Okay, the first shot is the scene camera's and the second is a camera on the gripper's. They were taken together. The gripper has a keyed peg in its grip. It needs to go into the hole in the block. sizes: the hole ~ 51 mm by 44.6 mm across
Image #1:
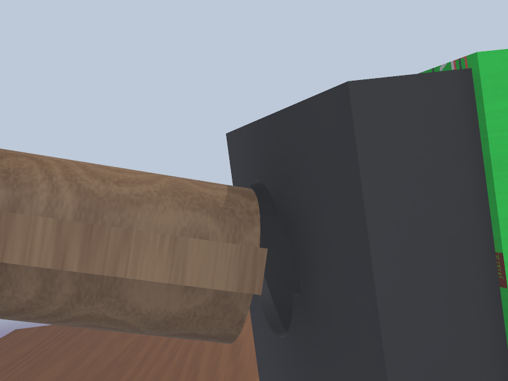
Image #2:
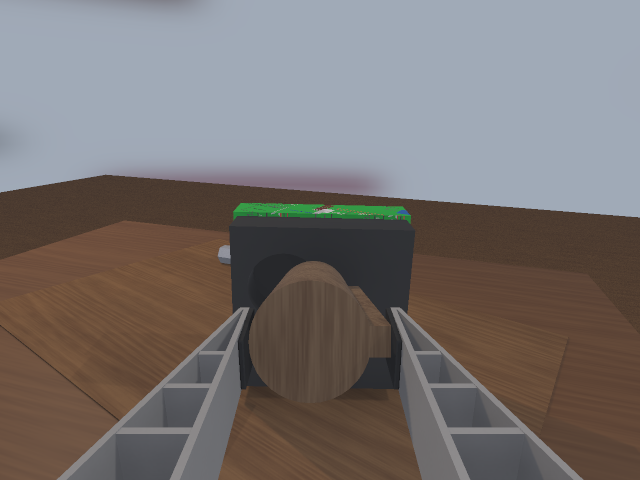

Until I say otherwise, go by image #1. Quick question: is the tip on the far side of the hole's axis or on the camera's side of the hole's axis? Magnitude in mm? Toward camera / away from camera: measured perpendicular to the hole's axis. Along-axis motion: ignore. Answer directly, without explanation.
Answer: 17.9 mm to the camera's side
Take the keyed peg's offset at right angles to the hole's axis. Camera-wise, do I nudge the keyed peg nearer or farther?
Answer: farther
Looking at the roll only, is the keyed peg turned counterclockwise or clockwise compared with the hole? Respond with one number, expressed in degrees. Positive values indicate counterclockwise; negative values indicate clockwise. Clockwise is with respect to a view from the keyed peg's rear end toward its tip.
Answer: 1.4
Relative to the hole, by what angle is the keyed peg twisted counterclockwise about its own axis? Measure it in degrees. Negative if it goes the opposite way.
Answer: 1.4
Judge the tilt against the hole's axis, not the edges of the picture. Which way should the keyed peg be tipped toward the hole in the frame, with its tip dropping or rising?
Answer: rising
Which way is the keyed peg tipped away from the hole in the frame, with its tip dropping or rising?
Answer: dropping
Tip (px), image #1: (237,265)
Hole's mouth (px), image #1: (267,258)
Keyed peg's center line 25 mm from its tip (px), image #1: (140,251)
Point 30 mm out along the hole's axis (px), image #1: (162,275)
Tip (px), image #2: (313,295)
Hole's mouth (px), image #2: (284,288)
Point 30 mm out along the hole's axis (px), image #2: (279,310)
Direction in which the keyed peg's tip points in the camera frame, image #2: [-0.01, -0.01, 1.00]
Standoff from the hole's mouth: 12.5 mm
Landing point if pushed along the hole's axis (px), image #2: (313,286)
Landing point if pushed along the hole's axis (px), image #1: (284,257)
